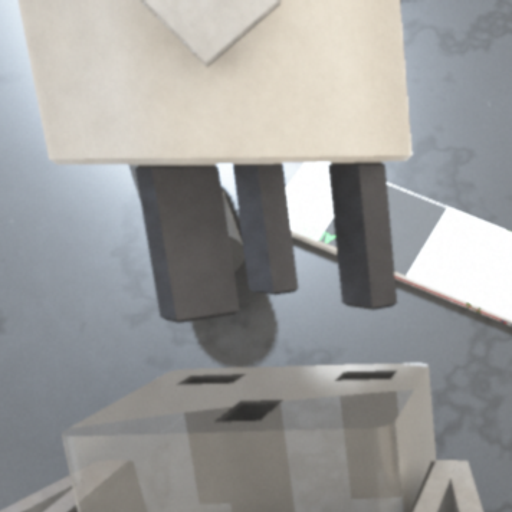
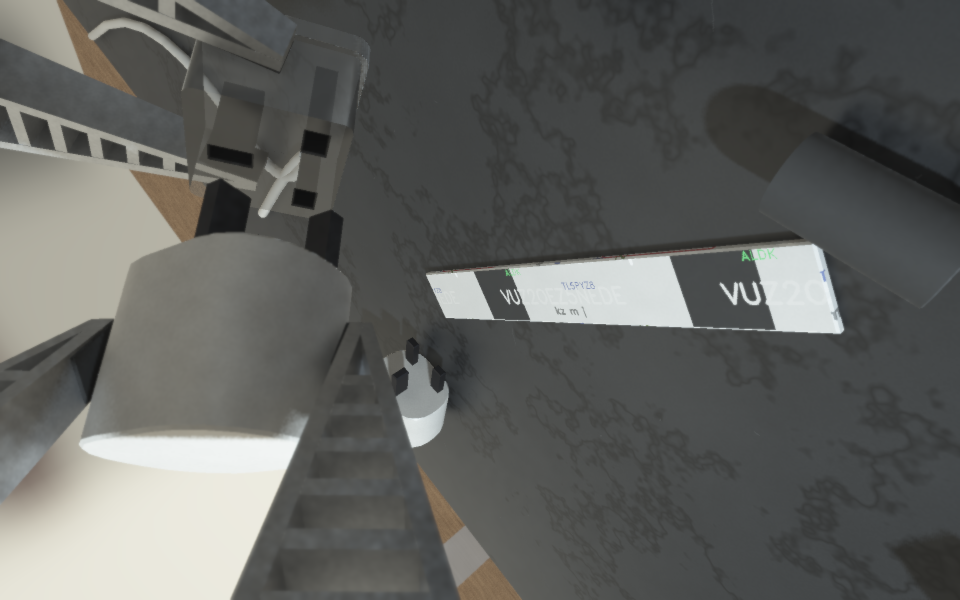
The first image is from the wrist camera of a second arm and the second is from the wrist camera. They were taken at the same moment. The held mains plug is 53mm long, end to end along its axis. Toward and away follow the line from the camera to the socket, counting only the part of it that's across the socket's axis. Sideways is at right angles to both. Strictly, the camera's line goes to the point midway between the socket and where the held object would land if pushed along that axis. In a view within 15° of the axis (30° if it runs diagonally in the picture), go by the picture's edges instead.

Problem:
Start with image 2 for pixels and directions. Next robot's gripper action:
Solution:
Roll the held mains plug 41° counterclockwise, as seen from its tail end. Then slide it straight in.
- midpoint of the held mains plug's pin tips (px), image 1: [256, 308]
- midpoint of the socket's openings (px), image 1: [268, 394]
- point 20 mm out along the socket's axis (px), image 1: [248, 243]
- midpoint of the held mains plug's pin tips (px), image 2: [257, 207]
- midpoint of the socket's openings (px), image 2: [266, 164]
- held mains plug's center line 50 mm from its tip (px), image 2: [213, 439]
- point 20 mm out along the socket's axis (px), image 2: [251, 241]
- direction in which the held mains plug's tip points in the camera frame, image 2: [0.01, -0.91, 0.42]
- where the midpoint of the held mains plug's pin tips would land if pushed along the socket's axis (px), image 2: [266, 164]
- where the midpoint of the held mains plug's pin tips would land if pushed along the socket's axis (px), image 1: [268, 394]

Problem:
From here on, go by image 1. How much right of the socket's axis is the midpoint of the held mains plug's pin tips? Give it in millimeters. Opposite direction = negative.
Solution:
-0.1
